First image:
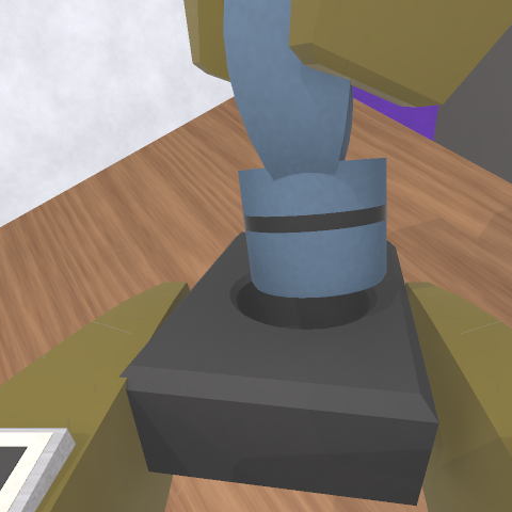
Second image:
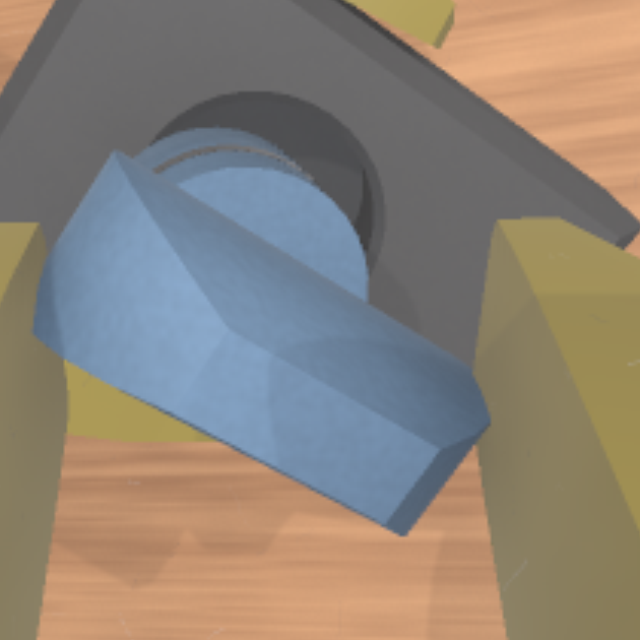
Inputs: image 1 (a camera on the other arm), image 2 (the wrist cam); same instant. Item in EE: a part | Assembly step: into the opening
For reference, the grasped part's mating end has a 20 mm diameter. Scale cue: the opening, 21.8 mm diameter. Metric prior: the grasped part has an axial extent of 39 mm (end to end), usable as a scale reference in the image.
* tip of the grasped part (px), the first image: (318, 278)
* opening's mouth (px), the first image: (303, 291)
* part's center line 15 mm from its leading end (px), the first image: (311, 172)
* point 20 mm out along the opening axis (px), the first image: (307, 159)
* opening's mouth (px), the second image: (256, 221)
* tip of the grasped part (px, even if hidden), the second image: (209, 237)
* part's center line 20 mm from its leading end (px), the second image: (250, 315)
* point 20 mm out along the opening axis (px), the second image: (254, 297)
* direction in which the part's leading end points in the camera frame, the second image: [-0.21, -0.37, 0.90]
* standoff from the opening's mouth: 3.9 mm
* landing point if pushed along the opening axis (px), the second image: (211, 225)
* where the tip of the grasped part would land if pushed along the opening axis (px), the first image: (317, 301)
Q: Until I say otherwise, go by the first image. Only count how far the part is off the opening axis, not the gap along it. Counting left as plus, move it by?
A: 2.3 mm
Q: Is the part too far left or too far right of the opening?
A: right
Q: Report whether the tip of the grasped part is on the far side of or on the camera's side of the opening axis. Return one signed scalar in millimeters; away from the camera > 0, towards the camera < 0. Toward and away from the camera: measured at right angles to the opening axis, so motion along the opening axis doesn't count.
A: -3.4
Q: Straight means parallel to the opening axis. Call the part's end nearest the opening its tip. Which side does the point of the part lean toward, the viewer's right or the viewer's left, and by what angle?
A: The viewer's right, 6°
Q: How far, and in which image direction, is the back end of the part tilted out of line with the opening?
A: 6° to the left
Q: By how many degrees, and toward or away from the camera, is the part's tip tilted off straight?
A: 9 degrees, toward the camera.
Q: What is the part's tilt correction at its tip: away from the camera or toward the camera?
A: The tip needs 9° away from the camera.
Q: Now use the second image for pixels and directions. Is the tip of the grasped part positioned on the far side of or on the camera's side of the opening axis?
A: far side
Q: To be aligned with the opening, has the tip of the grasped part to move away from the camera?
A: no
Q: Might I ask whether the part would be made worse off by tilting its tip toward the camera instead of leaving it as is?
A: No
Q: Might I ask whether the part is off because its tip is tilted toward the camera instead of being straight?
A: No
